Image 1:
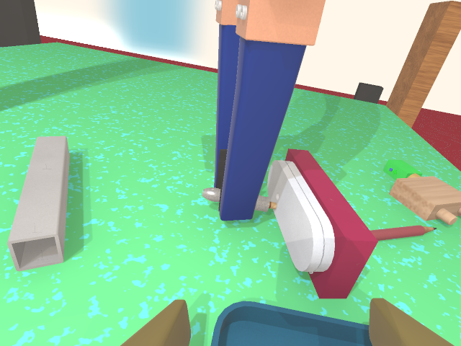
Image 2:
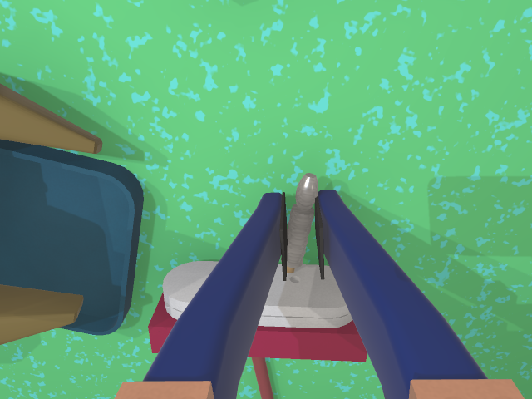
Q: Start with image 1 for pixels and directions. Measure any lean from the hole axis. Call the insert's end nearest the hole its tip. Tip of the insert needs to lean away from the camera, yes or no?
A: Yes
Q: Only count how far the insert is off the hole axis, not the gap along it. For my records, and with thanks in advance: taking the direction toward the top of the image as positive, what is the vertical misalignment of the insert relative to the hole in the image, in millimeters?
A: -6.6 mm
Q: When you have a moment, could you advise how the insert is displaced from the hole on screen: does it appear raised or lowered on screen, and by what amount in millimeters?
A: Lowered, 6.6 mm
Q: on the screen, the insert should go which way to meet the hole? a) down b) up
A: b
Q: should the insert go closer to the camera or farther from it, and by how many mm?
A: closer to the camera, 1.5 mm
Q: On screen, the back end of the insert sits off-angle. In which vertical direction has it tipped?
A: Up
